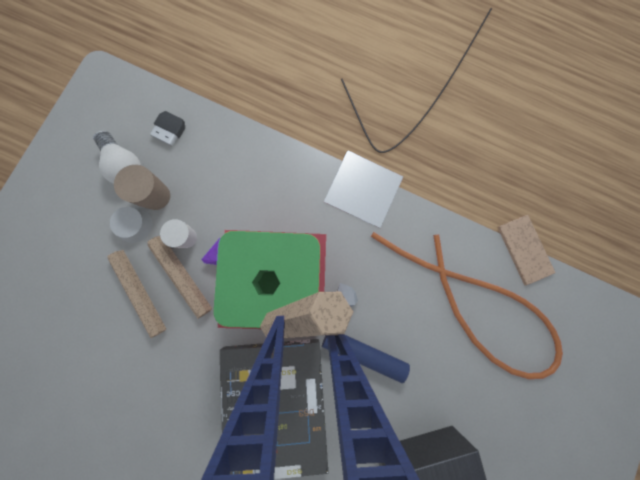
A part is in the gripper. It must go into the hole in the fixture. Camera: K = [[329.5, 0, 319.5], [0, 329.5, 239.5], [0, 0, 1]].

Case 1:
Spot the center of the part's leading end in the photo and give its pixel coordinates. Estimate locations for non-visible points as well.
[274, 325]

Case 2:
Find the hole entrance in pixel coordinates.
[266, 282]

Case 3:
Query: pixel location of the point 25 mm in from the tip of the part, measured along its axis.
[284, 323]

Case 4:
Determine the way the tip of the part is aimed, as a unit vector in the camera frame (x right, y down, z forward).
[-0.35, 0.28, 0.89]

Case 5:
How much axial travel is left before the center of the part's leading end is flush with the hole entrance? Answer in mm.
Can't tell exactly from nearly end-on: about 17 to 41 mm. A look from the side would help.

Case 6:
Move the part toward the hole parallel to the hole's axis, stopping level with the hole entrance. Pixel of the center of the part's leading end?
[277, 321]

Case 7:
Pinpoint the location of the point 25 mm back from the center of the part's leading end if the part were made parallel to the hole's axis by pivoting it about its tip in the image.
[269, 331]

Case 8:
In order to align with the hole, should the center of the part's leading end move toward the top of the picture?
yes

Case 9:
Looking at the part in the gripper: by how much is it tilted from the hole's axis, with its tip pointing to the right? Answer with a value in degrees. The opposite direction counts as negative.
-18

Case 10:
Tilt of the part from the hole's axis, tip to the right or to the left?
left

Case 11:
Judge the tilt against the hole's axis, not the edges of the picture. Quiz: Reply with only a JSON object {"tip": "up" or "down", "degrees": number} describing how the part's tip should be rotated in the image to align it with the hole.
{"tip": "up", "degrees": 10}

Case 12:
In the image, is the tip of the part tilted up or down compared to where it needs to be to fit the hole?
down

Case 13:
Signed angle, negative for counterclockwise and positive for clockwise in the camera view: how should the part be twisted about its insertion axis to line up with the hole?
4°

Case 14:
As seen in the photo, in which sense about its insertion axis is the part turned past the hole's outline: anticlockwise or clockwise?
anticlockwise

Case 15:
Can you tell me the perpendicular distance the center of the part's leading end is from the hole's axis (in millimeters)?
26.5
